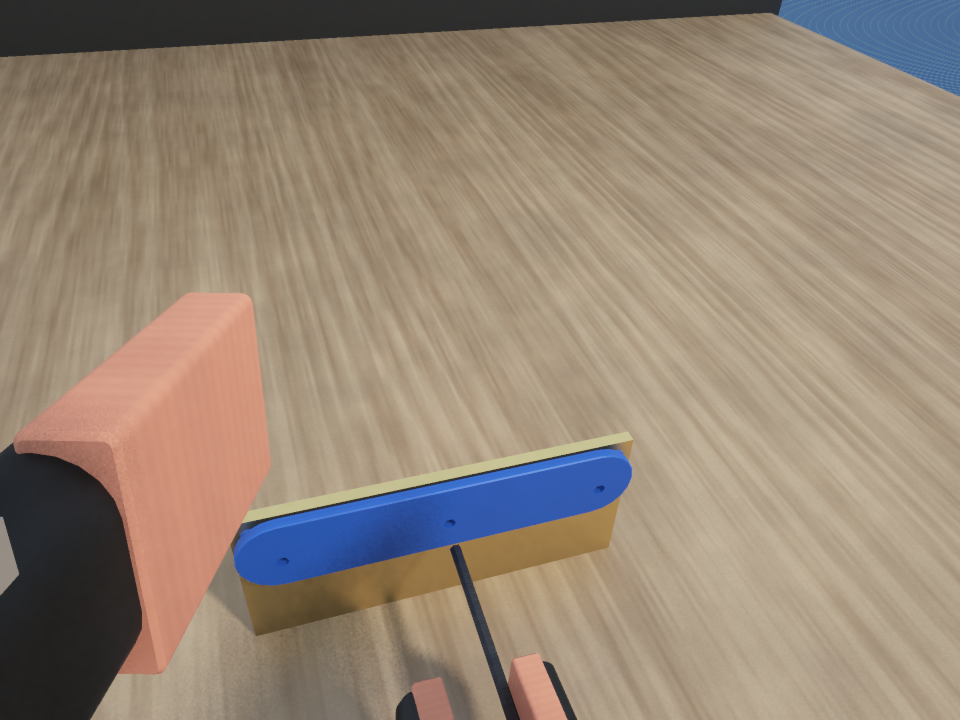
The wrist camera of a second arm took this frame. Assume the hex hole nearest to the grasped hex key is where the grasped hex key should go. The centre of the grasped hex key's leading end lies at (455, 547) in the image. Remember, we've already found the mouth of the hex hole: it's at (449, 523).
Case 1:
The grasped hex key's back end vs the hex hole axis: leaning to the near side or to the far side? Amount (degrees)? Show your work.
If it were straight, the grasped hex key would be seen about 55° from end-on
It's seen about 55° from end-on
Its back end leans 55 - 55 = 0°
Answer: 0 deg
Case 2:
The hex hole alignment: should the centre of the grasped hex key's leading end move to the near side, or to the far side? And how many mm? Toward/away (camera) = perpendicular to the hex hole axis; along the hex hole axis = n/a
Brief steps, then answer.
Tip at (455, 547), hex hole at (449, 523)
Gap along the axis ≈ 8.0 mm
Pushed straight in, it lands at (447, 527)
Its miss has a component of 2.6 px to the far side
Scale that way ≈ 1.95 px/mm
Offset = 2.6 / 1.95 = 1.3 mm
Answer: near side, 1.3 mm
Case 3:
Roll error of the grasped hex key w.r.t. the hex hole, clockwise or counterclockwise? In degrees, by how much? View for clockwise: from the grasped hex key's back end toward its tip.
Hard to tell from this view: probably between 18 deg clockwise and 16 deg counterclockwise. A closer look or another angle would help.
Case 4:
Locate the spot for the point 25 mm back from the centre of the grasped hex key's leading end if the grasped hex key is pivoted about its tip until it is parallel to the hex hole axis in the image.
(479, 618)
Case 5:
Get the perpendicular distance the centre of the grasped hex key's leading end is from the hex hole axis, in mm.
1.7 mm
